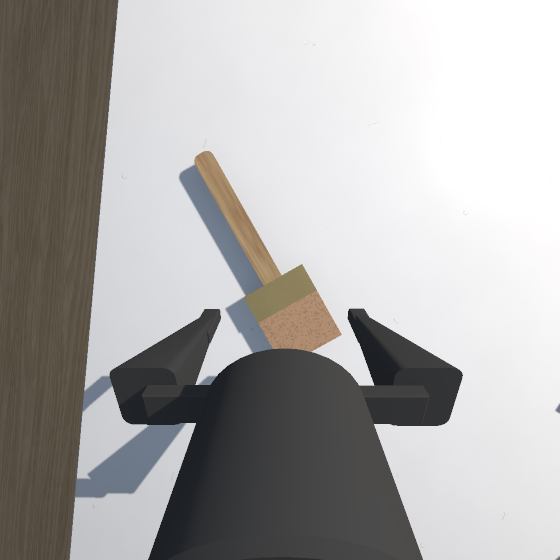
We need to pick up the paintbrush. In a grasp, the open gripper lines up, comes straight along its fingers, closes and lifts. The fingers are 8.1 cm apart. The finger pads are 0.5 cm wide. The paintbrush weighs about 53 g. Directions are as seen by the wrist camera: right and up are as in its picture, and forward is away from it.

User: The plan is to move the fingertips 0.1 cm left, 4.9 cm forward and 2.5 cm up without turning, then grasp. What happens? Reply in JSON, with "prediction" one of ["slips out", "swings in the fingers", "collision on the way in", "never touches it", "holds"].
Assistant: {"prediction": "never touches it"}

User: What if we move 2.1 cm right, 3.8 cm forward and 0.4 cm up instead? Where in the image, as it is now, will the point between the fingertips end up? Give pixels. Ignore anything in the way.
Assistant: (310, 302)

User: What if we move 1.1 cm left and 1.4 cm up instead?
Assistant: (266, 292)

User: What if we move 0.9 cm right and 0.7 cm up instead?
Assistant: (298, 302)

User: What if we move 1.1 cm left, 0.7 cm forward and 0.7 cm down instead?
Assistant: (267, 323)
